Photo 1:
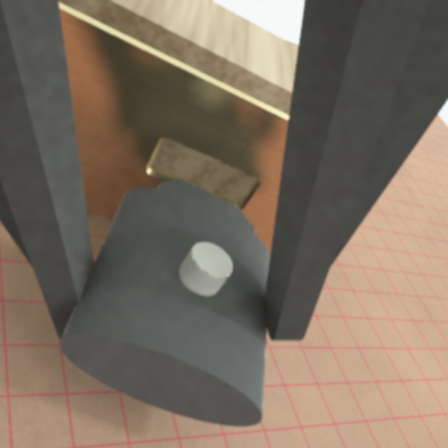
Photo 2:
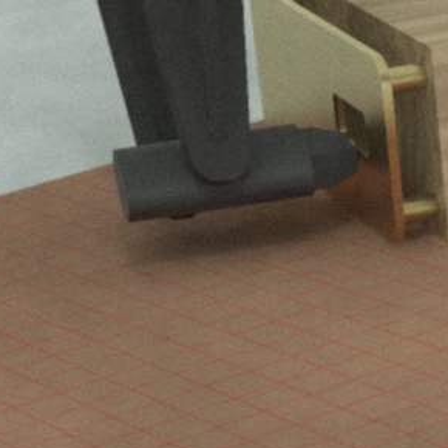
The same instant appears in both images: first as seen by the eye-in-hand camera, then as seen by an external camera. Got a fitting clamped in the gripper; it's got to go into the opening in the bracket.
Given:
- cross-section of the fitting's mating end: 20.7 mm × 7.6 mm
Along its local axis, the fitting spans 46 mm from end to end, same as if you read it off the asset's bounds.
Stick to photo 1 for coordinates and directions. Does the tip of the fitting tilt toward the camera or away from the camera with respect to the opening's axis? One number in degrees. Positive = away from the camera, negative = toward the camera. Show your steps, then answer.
If it were straight, the fitting would be seen about 37° from end-on
It's seen about 34° from end-on
Its back end leans 37 - 34 = 3° toward the camera, so its tip points away from the camera
Answer: 3
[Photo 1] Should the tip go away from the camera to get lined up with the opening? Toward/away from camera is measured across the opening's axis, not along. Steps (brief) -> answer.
Photo 1: tip at (204, 201), opening at (204, 176)
Photo 2: tip at (350, 152), opening at (350, 124)
Let g be the gap along the axis, d the offset away from photo 1's camera, and s the offset to the right in photo 1
s ≈ 0.4 mm
In photo 1 it looks 5.2 mm out along the axis: 0.56 g + 0.83 d = 5.2
In photo 2 it looks 0.8 mm out along the axis: 0.97 g - 0.04 d - 0.25 s = 0.8
Solving: g = 1.2 mm, d = 5.5 mm
Answer: no
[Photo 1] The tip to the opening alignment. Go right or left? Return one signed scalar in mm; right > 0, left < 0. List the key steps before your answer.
Tip at (204, 201), opening at (204, 176)
Gap along the axis ≈ 1.1 mm
Pushed straight in, it lands at (205, 198)
Its miss has a component of 2.1 px right
Scale that way ≈ 4.89 px/mm
Offset = 2.1 / 4.89 = 0.4 mm
Answer: -0.4
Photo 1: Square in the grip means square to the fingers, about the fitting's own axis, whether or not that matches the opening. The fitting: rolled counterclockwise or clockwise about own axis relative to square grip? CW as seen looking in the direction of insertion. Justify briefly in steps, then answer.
Across its tip, its midline runs from (175, 187) to (233, 216)
Square in the fingers, that would run from (172, 198) to (237, 204)
So it's rolled about 25° clockwise
Answer: clockwise
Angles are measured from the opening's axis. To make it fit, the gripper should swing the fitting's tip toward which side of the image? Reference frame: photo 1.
Left
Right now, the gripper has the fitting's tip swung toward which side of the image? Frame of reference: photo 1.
Right
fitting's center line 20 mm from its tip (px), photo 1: (190, 264)
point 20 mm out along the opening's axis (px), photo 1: (200, 242)
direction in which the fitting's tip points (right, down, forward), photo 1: [0.16, -0.70, 0.70]
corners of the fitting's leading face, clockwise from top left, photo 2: (343, 132), (355, 147), (358, 172), (346, 156)
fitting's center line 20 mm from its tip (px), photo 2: (251, 166)
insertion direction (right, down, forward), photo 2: [0.97, -0.20, 0.15]
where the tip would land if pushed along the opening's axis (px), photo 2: (356, 151)
